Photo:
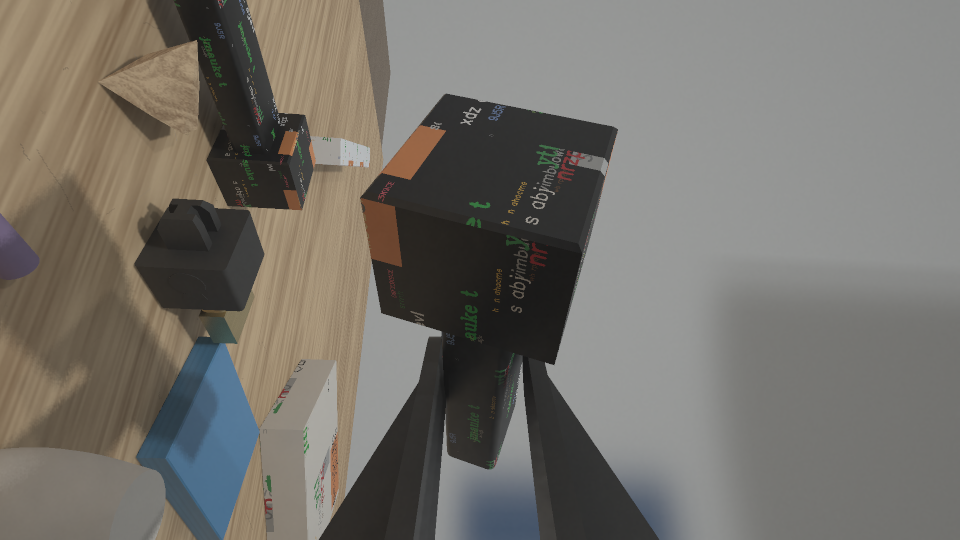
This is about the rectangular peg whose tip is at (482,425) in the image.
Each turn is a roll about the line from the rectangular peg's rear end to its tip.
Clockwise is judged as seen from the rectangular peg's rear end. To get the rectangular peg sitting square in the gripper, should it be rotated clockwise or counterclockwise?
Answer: Counterclockwise
